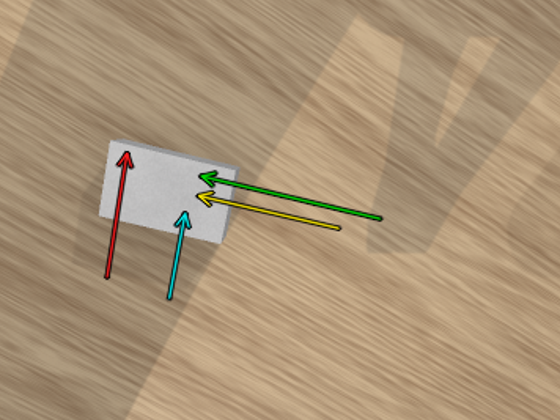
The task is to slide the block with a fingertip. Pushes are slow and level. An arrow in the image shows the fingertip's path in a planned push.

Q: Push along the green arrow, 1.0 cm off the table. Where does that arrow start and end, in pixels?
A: From (380, 218) to (201, 176)

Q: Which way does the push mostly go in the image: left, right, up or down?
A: left

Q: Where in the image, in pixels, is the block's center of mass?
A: (171, 190)

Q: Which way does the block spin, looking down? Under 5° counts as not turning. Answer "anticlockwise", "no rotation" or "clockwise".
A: anticlockwise
